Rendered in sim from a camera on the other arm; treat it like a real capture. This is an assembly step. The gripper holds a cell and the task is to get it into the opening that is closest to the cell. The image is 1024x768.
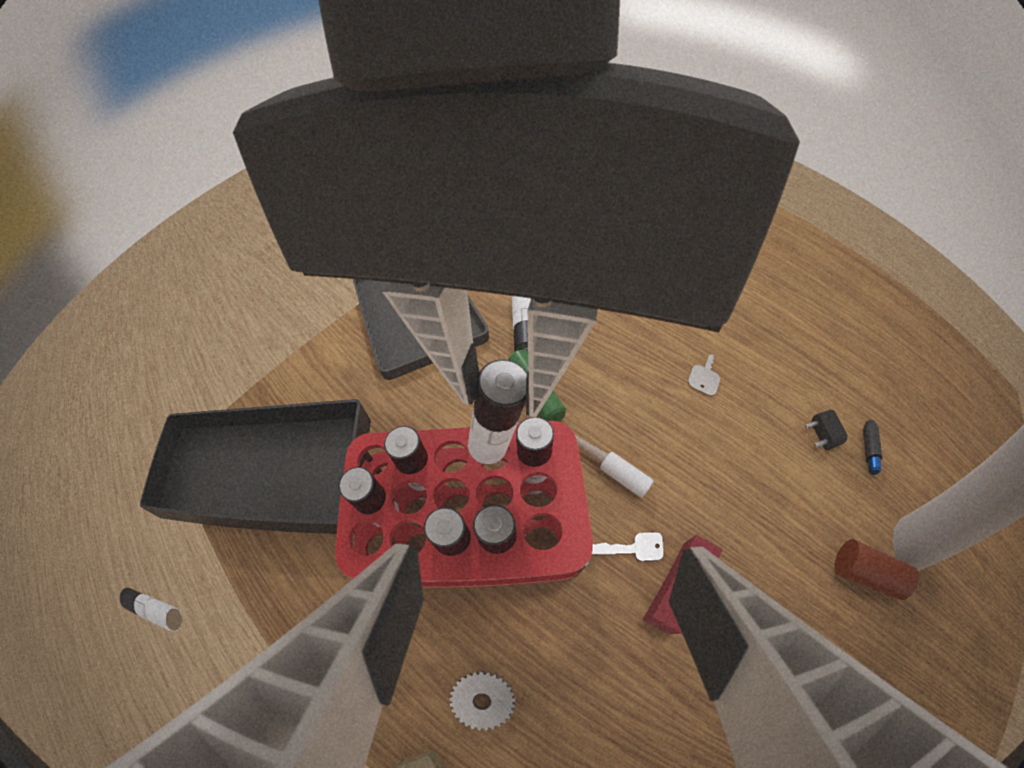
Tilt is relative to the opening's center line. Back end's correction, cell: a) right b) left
b

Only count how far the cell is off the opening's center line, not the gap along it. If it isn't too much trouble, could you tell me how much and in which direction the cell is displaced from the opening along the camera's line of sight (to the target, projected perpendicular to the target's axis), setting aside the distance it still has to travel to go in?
5 mm toward the camera

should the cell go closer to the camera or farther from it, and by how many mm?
farther from the camera, 5 mm

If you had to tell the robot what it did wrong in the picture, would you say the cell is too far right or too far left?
I'd say it's too far left.

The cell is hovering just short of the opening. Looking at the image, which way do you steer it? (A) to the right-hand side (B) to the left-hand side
A

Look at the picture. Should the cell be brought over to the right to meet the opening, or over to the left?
right

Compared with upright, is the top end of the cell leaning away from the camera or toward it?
toward

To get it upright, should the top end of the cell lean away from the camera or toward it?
away

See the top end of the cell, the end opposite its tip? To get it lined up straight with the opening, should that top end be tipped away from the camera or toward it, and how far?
Away from the camera, 8 degrees.
